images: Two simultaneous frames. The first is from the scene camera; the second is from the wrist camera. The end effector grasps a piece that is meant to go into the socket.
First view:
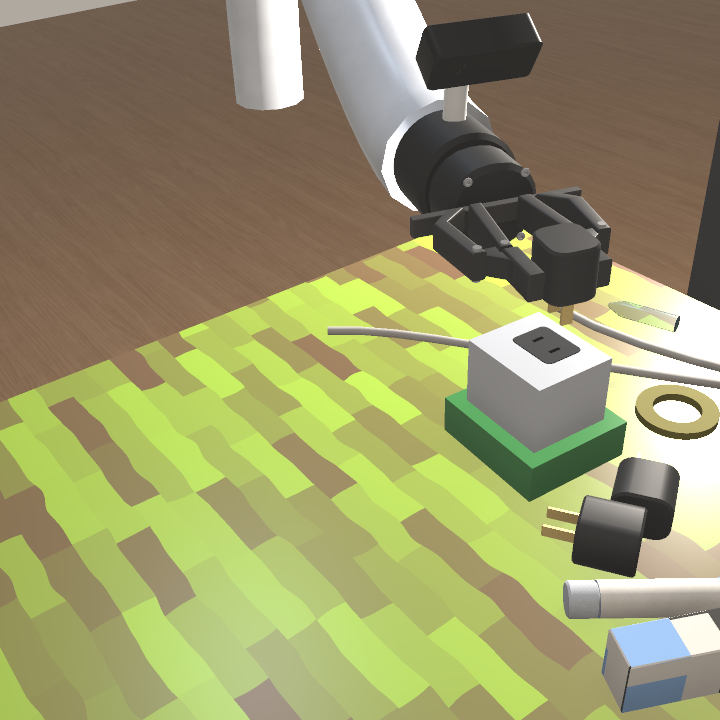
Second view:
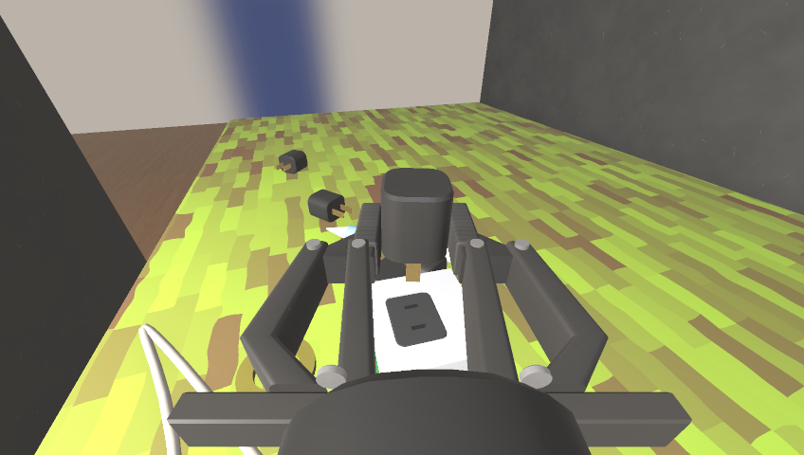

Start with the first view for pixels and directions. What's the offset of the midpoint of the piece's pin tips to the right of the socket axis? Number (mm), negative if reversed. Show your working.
Tip at (559, 318), socket at (546, 344)
Gap along the axis ≈ 20.9 mm
Pushed straight in, it lands at (556, 352)
Its miss has a component of 10.8 px to the right
Scale that way ≈ 1.97 px/mm
Offset = 10.8 / 1.97 = 5.5 mm
Answer: +5.5
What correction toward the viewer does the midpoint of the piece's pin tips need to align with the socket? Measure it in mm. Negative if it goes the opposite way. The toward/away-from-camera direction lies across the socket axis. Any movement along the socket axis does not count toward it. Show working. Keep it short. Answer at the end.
The first view: tip at (559, 318), socket at (546, 344)
The second view: tip at (412, 271), socket at (414, 316)
Let g be the gap along the axis, d the offset away from the first view's camera, and s the offset to the right in the first view
s ≈ 5.5 mm
In the first view it looks 14.0 mm out along the axis: 0.84 g + 0.55 d = 14.0
In the second view it looks 19.8 mm out along the axis: 0.65 g - 0.68 d + 0.35 s = 19.8
Solving: g = 20.8 mm, d = -6.4 mm
Answer: -6.4
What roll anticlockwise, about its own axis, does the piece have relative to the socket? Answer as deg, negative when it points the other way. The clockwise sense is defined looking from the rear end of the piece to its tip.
-14
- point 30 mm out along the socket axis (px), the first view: (550, 295)
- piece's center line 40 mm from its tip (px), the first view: (565, 247)
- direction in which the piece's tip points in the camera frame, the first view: [0.05, 0.82, 0.57]
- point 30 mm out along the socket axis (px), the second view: (416, 268)
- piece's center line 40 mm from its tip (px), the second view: (416, 193)
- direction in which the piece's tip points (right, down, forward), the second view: [-0.02, 0.84, 0.54]
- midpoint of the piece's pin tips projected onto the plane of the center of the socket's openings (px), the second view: (411, 303)
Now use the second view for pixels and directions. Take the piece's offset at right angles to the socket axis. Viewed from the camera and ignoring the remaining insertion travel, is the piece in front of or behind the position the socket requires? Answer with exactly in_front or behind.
behind
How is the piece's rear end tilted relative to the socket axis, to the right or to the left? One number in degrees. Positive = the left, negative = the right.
-1
